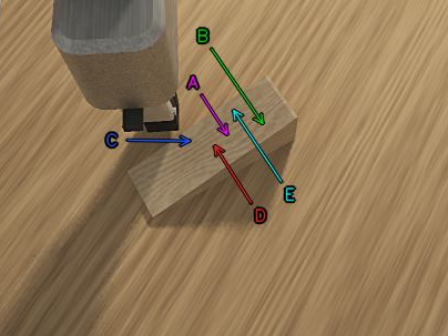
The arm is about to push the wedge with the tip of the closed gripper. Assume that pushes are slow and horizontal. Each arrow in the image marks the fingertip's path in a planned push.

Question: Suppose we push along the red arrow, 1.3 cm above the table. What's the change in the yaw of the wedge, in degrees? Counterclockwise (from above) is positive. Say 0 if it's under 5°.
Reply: -30
